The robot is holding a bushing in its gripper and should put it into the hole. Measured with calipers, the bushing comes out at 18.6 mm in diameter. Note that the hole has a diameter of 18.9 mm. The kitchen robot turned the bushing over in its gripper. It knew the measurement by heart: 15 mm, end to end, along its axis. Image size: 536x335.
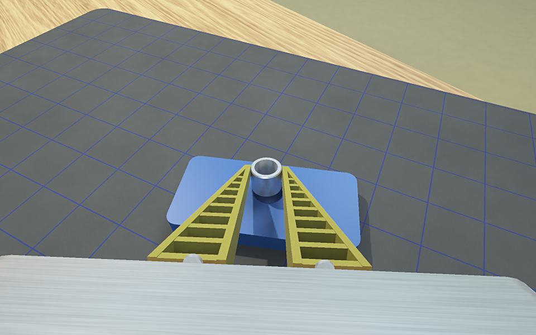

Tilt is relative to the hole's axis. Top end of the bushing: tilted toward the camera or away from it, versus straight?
Away
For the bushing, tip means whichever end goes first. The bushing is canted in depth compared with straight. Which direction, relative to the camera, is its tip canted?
Toward the camera
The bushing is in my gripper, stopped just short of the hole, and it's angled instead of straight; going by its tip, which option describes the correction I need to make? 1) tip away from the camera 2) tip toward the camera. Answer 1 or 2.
1
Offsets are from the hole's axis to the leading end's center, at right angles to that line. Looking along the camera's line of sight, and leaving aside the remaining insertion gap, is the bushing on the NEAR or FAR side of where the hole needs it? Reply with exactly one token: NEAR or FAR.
FAR
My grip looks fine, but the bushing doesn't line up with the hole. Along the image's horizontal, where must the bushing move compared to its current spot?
To the right of it.
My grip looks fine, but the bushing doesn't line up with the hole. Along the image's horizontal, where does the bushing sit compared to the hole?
To the left of it.
